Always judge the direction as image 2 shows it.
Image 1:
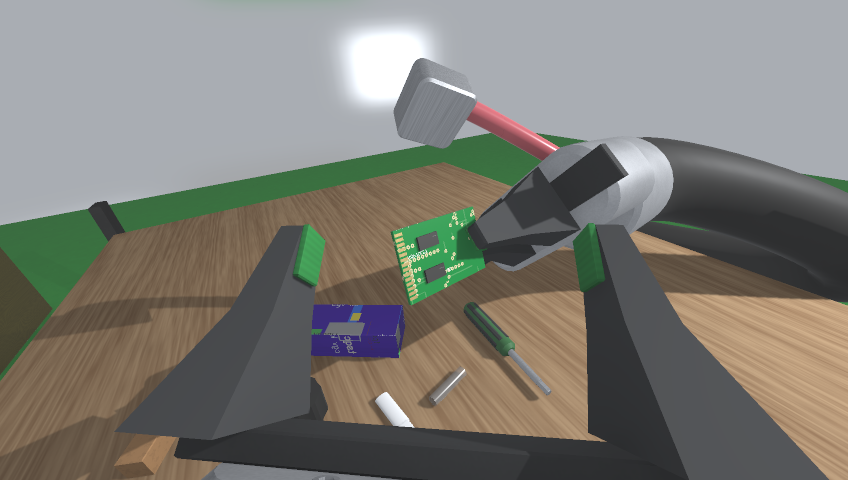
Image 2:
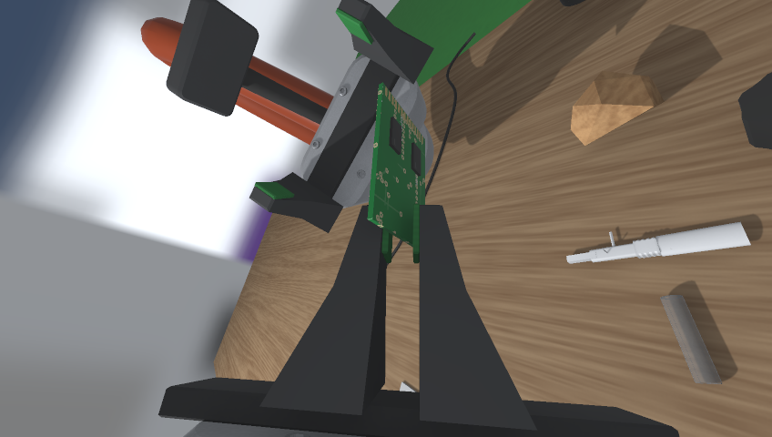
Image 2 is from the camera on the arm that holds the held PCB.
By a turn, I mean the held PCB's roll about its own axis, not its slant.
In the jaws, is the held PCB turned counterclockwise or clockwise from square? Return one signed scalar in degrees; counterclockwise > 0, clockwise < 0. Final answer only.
26
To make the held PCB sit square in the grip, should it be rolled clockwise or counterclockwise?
Clockwise
